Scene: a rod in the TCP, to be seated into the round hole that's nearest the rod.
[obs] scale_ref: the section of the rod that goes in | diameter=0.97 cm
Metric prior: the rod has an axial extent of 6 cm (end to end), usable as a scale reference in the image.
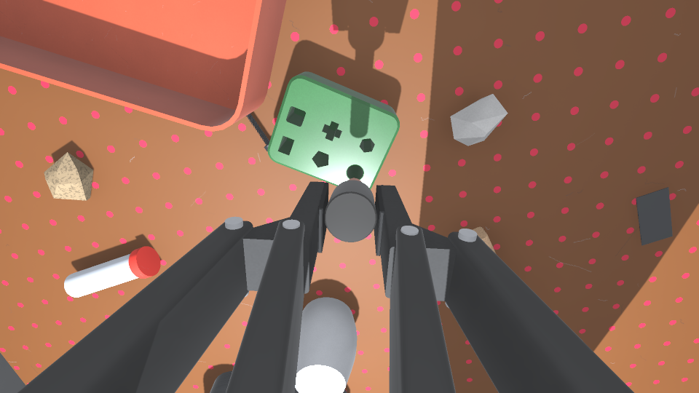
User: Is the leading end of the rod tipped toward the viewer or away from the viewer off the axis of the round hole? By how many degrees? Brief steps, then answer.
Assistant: If it were straight, the rod would be seen about 22° from end-on
It's seen about 10° from end-on
Its tail end leans 22 - 10 = 12° toward the viewer, so its leading end points away from the viewer
Final answer: away, 12°

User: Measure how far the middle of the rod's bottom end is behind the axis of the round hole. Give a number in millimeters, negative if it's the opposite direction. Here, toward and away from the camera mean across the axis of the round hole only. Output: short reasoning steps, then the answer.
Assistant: Leading end at (354, 187), round hole at (355, 172)
Gap along the axis ≈ 35.1 mm
Pushed straight in, it lands at (354, 165)
Its miss has a component of 7.4 px toward the viewer
Scale that way ≈ 1.57 px/mm
Offset = 7.4 / 1.57 = 4.7 mm
Final answer: -4.7
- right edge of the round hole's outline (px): (363, 173)
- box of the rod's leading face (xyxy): [344, 178, 363, 196]
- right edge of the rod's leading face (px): (363, 187)
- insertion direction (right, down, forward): [0.03, -0.41, 0.91]
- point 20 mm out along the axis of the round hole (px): (354, 185)
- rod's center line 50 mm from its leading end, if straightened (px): (352, 237)
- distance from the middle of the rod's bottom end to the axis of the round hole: 4.7 mm
